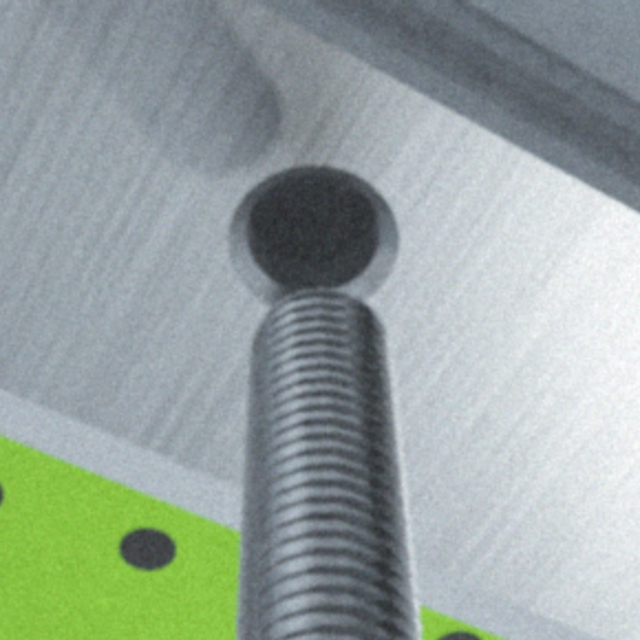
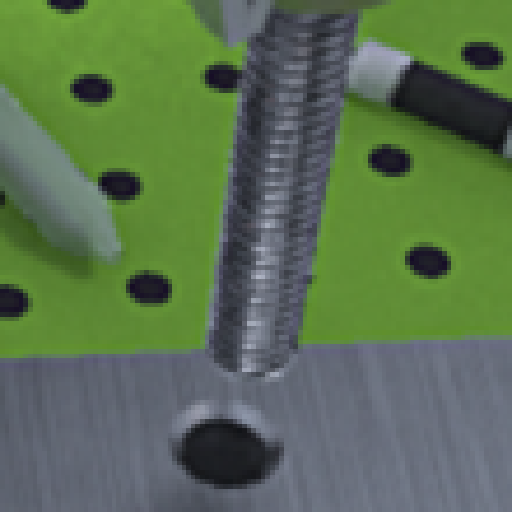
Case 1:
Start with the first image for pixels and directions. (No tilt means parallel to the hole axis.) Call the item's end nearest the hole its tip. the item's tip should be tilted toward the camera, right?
yes
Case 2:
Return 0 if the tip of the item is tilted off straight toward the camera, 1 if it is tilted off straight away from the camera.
1
